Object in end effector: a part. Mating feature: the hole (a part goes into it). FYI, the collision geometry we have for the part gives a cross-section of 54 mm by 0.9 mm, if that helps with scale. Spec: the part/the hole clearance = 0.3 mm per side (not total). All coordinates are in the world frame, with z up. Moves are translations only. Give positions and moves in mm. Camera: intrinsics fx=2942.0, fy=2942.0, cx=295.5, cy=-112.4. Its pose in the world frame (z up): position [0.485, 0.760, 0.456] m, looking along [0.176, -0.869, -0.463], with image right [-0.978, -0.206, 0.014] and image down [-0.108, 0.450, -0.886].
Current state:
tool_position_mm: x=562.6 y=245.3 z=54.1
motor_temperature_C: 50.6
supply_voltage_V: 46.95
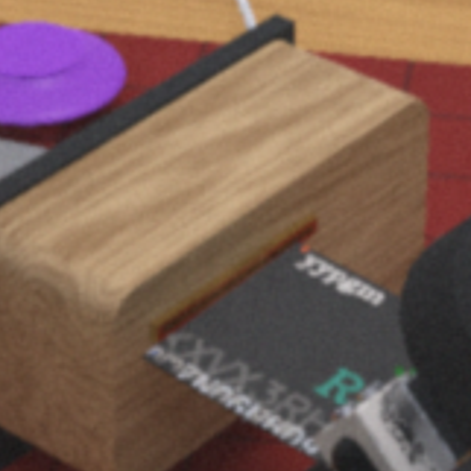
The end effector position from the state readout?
x=562.6 y=245.3 z=54.1
